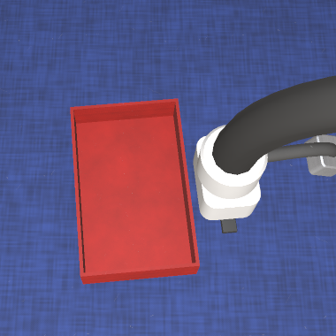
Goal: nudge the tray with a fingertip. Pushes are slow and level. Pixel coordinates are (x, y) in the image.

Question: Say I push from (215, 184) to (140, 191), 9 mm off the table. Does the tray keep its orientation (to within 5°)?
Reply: Yes
